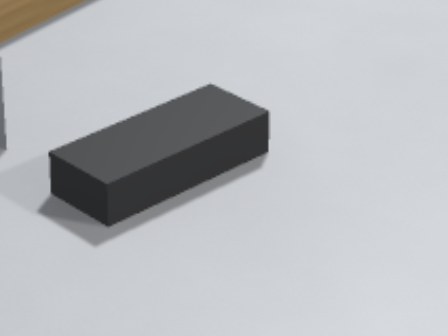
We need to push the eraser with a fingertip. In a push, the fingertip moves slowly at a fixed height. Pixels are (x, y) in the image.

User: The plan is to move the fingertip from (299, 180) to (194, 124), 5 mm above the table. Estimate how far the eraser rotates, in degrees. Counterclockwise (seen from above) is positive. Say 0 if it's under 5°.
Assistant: 35
